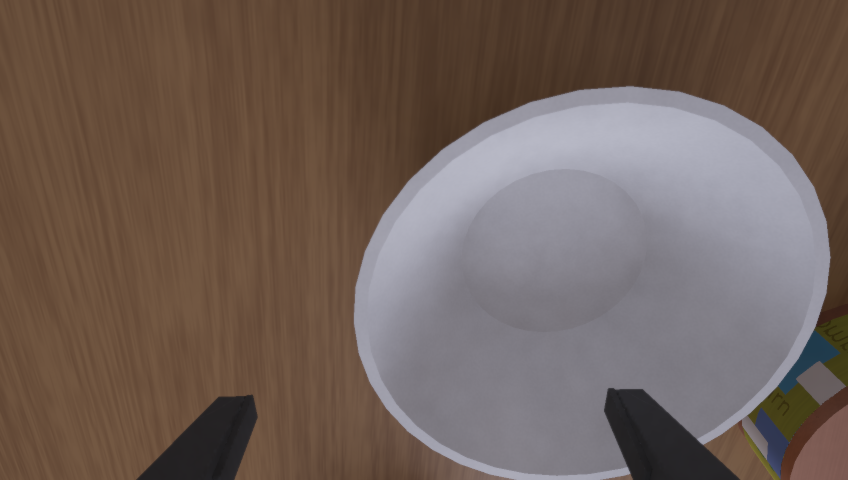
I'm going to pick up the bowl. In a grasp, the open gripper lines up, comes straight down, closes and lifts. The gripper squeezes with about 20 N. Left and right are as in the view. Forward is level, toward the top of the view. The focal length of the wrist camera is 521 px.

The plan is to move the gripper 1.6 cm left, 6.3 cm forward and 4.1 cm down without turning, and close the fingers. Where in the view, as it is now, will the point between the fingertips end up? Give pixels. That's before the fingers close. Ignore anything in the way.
[367, 99]

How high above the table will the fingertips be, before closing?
2.5 cm

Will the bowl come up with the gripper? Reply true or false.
false
